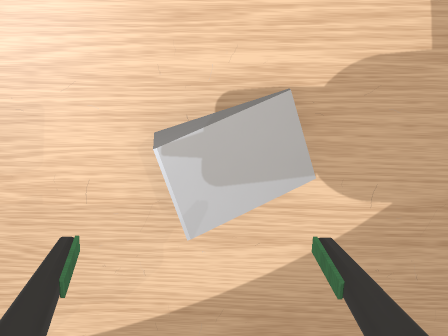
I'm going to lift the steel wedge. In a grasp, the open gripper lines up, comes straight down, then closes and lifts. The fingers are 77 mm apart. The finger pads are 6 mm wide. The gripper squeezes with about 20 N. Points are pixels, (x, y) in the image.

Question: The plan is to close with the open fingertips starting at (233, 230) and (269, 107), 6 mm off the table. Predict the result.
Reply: A finger hits the steel wedge on the way in.
